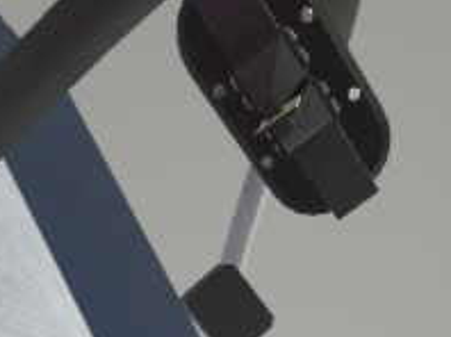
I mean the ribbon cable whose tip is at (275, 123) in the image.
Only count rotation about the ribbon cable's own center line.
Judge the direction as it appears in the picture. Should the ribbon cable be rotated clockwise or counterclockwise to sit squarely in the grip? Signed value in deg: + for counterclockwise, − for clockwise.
4
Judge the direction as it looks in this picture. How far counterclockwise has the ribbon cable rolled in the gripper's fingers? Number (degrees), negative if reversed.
-4
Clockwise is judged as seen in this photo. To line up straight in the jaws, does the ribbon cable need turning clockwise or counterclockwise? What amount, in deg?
4° counterclockwise
